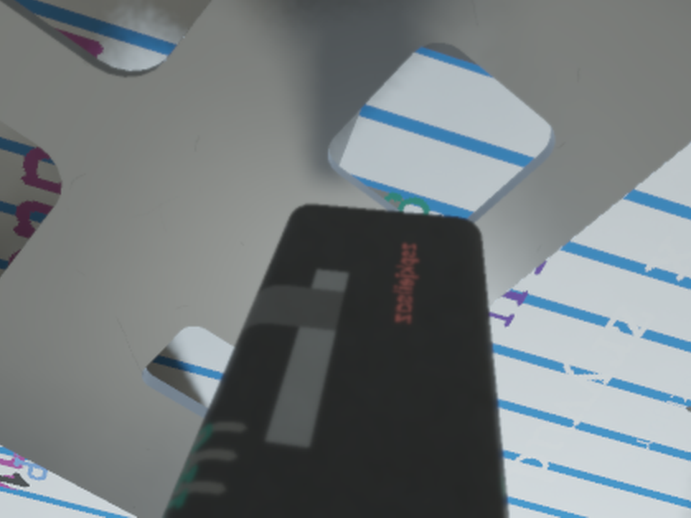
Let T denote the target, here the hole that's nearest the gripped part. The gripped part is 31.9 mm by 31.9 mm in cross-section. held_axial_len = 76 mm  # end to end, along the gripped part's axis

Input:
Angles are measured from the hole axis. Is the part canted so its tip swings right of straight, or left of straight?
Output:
Right
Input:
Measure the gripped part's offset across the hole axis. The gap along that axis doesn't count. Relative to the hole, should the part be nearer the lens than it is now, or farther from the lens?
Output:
Nearer
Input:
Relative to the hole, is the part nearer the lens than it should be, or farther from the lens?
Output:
Farther
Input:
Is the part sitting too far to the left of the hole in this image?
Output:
Yes
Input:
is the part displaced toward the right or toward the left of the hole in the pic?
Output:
toward the left
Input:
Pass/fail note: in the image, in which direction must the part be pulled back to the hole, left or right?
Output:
Right
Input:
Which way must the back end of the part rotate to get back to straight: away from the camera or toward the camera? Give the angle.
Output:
Away from the camera, 6°
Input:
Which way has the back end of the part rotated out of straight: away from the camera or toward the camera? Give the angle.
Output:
Toward the camera, 6°
